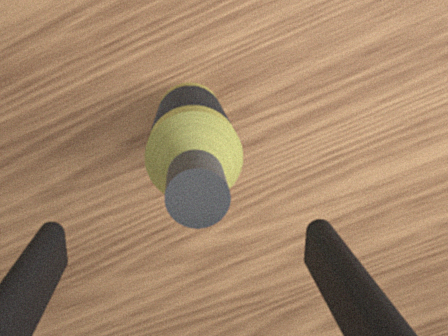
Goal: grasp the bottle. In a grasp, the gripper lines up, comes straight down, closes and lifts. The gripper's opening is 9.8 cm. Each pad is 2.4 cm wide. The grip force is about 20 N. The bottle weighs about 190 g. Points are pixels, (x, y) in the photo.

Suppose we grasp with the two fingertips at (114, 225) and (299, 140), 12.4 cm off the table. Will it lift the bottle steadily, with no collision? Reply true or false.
true
